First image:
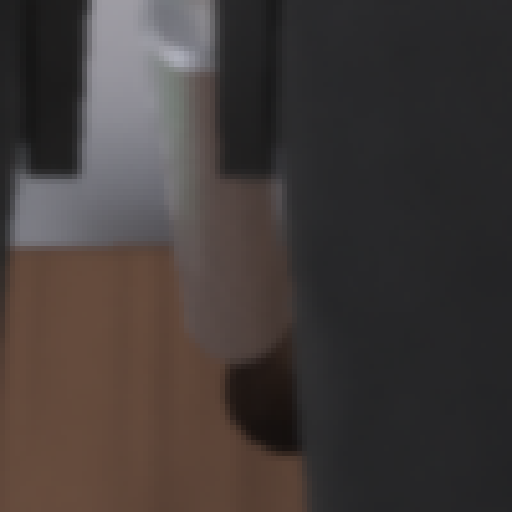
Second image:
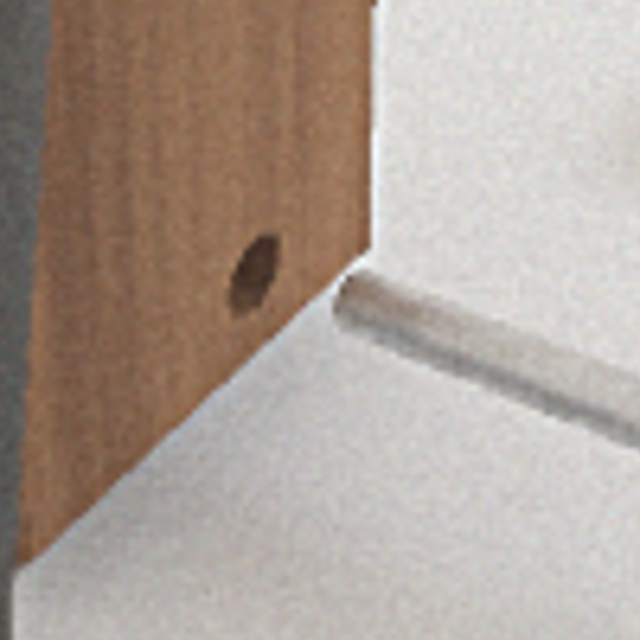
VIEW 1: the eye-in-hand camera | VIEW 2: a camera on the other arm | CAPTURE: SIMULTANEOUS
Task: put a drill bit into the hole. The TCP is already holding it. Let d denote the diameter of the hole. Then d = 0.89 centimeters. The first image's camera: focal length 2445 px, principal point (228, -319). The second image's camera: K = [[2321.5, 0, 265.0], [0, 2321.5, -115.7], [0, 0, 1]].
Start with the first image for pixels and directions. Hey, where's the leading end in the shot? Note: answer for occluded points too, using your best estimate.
(237, 318)

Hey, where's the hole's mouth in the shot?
(292, 388)

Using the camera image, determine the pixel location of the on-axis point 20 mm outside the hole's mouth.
(296, 243)

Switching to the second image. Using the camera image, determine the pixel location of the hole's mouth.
(255, 276)

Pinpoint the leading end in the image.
(347, 297)

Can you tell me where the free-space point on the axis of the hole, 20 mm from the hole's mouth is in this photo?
(429, 355)

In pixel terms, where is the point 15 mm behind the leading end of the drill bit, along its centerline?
(484, 351)

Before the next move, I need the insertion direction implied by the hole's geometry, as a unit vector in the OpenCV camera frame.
[-0.82, -0.28, 0.51]

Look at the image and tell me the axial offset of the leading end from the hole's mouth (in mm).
9

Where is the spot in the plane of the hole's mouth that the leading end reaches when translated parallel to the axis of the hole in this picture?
(275, 265)

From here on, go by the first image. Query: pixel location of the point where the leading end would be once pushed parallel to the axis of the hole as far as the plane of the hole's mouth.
(238, 376)

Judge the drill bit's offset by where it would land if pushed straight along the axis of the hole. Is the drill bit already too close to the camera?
No

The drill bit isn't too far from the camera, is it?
Yes, it is.

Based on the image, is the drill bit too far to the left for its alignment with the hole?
Yes

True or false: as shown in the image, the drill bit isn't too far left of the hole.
False

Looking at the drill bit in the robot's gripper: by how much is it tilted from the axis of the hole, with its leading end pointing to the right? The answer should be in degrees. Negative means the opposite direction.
3

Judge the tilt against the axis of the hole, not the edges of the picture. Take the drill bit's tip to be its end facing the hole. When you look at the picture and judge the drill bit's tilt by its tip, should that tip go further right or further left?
The tip should go further left.

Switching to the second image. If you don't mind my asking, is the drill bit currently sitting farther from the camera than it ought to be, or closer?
farther
